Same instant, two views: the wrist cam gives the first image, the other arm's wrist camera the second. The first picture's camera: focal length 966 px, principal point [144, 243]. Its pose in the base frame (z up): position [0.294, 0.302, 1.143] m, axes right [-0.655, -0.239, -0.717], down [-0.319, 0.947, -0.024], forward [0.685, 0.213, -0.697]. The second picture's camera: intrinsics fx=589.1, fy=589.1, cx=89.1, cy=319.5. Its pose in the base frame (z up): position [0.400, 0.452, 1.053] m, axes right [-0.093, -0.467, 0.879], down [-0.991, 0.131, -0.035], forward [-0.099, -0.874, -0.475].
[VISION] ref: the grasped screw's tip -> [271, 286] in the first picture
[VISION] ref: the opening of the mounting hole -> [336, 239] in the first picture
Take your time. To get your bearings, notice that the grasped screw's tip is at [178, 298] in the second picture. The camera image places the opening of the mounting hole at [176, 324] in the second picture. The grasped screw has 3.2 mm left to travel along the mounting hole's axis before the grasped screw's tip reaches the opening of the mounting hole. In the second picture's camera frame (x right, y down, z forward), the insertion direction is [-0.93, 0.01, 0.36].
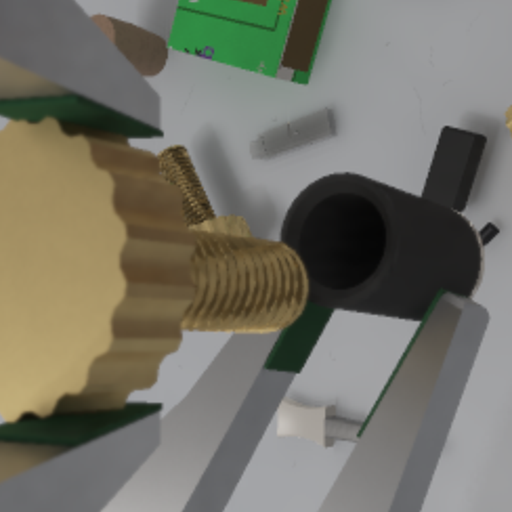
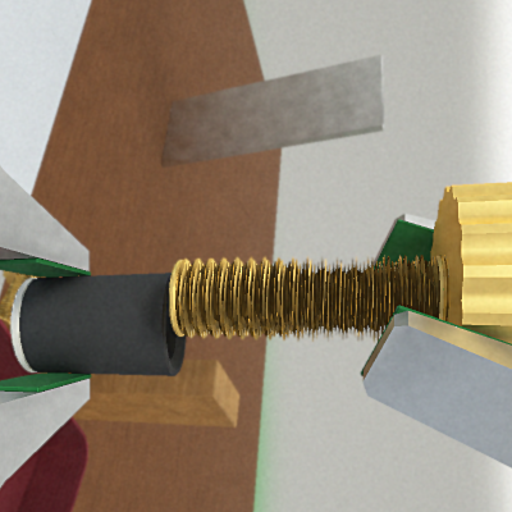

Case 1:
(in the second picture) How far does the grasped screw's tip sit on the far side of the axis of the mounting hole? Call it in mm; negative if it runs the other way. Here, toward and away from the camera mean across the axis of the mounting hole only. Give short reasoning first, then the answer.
The second picture: tip at [178, 298], mounting hole at [176, 324]
The first picture: tip at [271, 286], mounting hole at [336, 239]
Let g be the gap along the axis, d the offset away from the second picture's camera, and s the offset downward in the second picture
s ≈ -5.5 mm
In the second picture it looks 0.5 mm out along the axis: 0.98 g + 0.22 d = 0.5
In the first picture it looks 10.6 mm across the axis (down is positive): -0.98 d + 0.22 s = 10.6
Solving: g = 3.2 mm, d = -12.1 mm
Answer: -12.1

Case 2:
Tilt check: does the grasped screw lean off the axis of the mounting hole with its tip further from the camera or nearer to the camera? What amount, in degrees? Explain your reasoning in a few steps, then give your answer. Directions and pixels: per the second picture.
If it were straight, the grasped screw would be seen about 78° from end-on
It's seen about 75° from end-on
Its tail end leans 78 - 75 = 3° nearer to the camera, so its tip points further from the camera
Answer: further, 3 degrees

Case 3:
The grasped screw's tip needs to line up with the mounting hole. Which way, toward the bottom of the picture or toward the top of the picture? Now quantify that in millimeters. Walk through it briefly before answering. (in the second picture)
Tip at [178, 298], mounting hole at [176, 324]
Gap along the axis ≈ 3.2 mm
Pushed straight in, it lands at [162, 298]
Its miss has a component of 26.0 px toward the top of the picture
Scale that way ≈ 4.7 px/mm
Offset = 26.0 / 4.7 = 5.5 mm
Answer: down, 5.5 mm

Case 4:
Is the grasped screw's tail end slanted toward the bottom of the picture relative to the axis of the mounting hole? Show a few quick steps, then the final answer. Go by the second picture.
Tip at [178, 298]
50 mm back along its center line: [470, 300]
If it were straight, that would be at [467, 291]
The difference has a component of 8.8 px toward the bottom of the picture
At about 5.91 px/mm, that's 8.8 / 5.91 = 1.5 mm
Its tail end leans asin(1.5 / 50) = 2° that way, so its tip points toward the top of the picture
Answer: yes
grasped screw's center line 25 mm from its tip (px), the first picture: [180, 279]
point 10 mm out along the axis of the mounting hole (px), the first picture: [304, 231]
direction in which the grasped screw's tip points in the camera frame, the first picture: [0.65, 0.08, 0.76]
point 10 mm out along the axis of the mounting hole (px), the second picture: [222, 324]
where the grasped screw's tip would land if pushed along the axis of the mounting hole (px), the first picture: [281, 288]

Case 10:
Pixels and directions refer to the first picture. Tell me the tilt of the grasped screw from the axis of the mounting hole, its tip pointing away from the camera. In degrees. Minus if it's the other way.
+1
